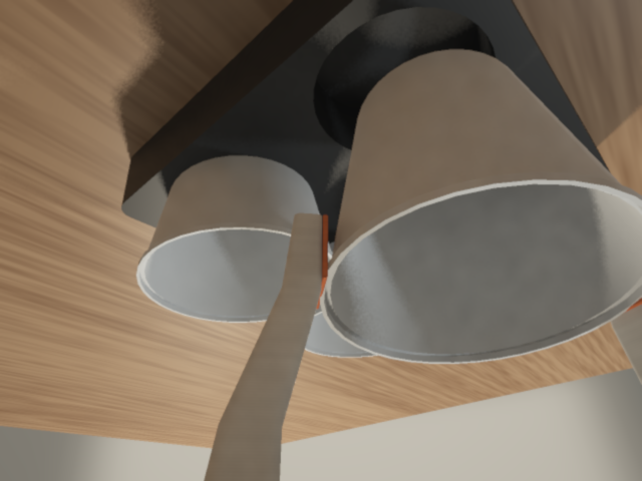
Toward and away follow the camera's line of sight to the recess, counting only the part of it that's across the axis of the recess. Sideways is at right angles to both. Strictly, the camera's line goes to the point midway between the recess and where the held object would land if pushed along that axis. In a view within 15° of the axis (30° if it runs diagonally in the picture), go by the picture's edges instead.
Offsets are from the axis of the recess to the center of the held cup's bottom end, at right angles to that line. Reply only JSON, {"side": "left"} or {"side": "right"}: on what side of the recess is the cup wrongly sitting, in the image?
{"side": "right"}
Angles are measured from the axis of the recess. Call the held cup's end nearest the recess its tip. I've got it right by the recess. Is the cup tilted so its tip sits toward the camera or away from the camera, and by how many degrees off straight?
Tip away from the camera, 7°
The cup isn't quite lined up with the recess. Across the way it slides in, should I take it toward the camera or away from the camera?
toward
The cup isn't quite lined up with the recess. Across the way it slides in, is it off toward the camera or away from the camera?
away
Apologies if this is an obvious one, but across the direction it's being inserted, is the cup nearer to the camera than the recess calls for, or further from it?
further
